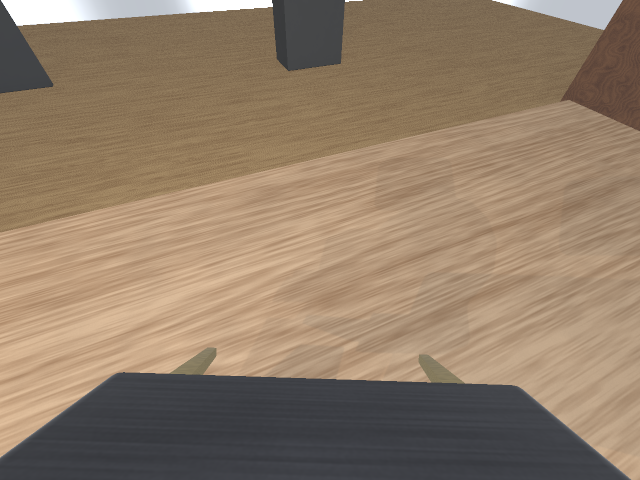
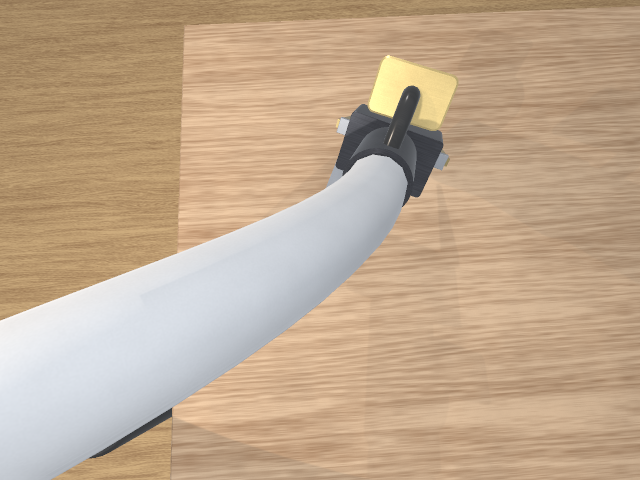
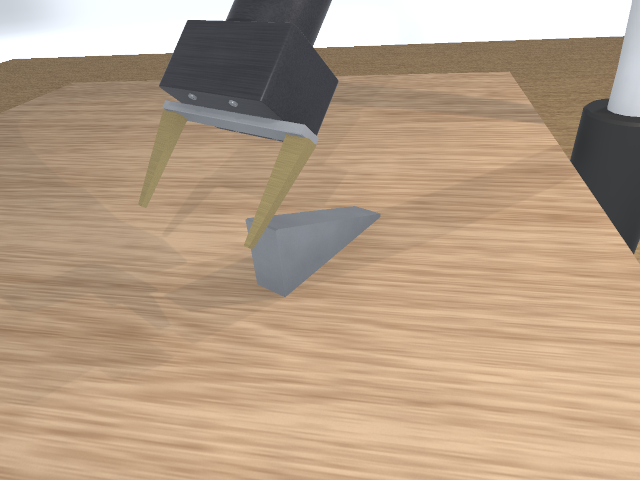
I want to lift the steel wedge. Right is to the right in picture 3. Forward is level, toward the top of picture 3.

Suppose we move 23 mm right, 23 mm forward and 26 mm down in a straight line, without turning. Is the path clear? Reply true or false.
false
